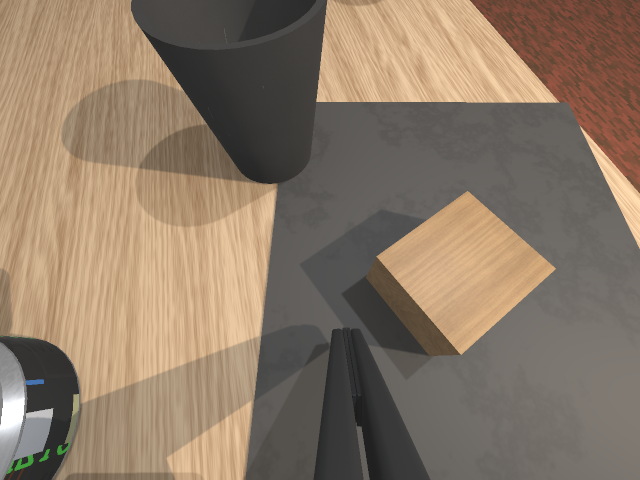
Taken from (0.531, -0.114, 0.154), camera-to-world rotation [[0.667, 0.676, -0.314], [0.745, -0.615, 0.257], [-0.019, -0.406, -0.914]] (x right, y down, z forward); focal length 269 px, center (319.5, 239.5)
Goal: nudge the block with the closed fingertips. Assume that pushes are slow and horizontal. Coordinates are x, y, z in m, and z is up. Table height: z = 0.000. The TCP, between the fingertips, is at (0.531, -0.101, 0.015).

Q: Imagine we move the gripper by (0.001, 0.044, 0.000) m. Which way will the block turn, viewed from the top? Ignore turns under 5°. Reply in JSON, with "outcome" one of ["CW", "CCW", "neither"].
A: {"outcome": "CW"}
